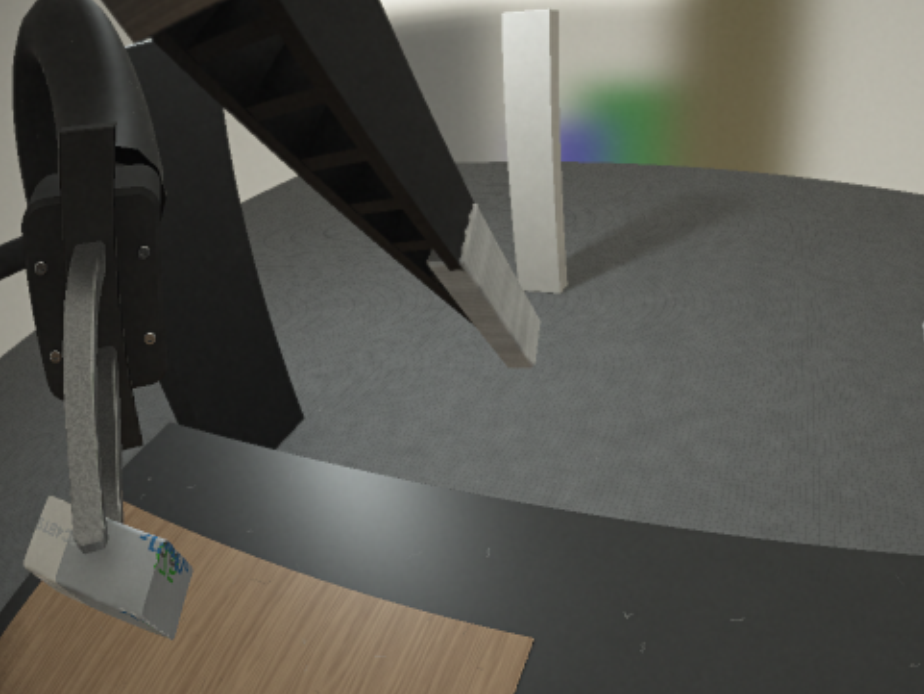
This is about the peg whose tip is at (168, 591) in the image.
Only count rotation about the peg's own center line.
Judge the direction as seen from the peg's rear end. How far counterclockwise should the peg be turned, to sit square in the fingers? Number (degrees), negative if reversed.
18
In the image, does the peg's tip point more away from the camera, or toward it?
Toward
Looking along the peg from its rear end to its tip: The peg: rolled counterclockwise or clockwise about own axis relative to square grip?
Clockwise
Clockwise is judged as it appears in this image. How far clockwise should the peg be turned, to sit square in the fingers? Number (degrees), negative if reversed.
18
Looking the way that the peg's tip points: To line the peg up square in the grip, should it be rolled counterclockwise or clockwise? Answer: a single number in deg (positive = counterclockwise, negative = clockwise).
18
